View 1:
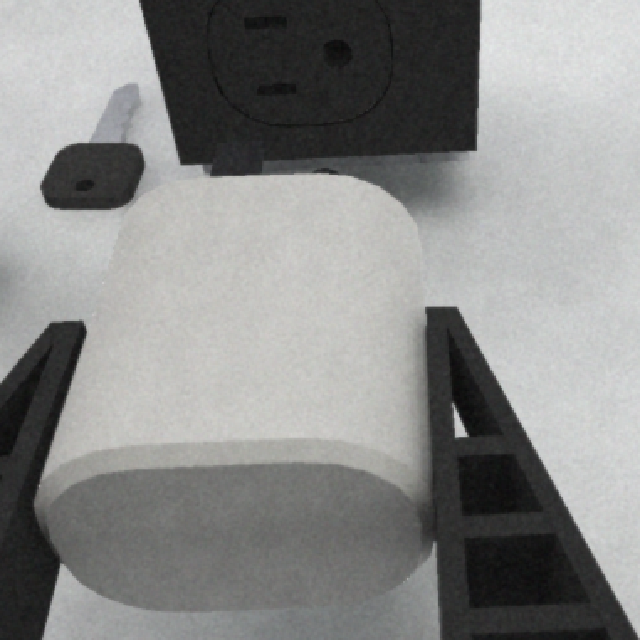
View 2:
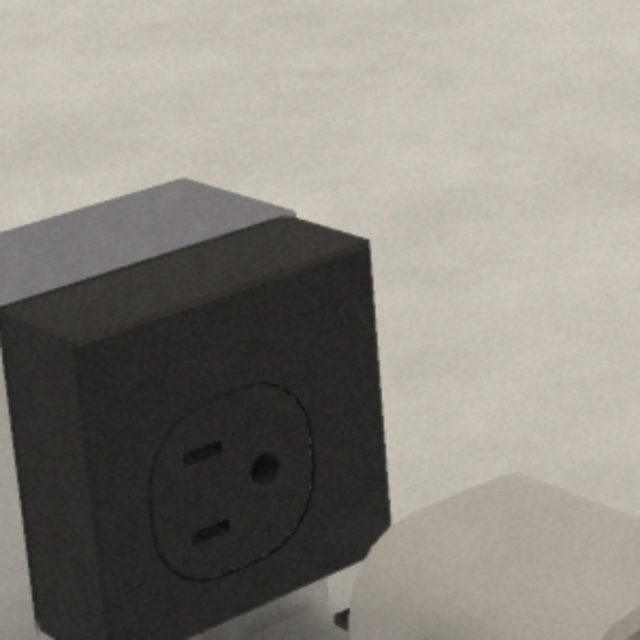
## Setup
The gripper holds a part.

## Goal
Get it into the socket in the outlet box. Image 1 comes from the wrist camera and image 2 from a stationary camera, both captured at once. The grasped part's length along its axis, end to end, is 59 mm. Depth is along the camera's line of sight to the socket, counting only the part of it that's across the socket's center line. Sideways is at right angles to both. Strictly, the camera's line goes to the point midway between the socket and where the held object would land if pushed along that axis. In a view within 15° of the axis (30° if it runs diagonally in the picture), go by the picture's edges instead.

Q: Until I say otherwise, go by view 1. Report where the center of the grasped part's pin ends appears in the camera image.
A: (284, 180)

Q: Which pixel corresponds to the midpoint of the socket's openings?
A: (301, 55)

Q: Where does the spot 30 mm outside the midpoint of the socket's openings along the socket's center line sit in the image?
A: (295, 164)

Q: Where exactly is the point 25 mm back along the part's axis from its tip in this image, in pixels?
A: (269, 302)

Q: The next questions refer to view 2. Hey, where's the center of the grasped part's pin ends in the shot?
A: (375, 555)

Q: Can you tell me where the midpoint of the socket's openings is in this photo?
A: (234, 482)

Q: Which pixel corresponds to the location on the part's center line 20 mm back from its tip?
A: (473, 600)

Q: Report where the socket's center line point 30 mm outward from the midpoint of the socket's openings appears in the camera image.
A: (364, 543)

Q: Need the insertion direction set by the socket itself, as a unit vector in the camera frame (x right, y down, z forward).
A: [-0.61, -0.16, 0.78]

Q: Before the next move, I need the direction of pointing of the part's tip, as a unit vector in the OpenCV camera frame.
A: [-0.59, -0.14, 0.80]

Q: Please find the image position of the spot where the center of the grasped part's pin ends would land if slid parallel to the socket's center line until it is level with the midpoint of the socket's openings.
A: (226, 485)

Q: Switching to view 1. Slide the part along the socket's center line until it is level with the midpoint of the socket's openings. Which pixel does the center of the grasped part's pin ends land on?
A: (293, 56)

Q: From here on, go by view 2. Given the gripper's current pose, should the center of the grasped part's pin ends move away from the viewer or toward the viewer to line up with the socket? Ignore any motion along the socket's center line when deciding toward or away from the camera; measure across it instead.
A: Away

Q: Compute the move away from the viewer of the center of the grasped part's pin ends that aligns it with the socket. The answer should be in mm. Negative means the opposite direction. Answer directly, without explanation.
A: +1.1

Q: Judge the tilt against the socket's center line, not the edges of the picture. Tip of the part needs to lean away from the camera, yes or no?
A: No

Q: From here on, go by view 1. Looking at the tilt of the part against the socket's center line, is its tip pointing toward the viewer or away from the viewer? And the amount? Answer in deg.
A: 1° away
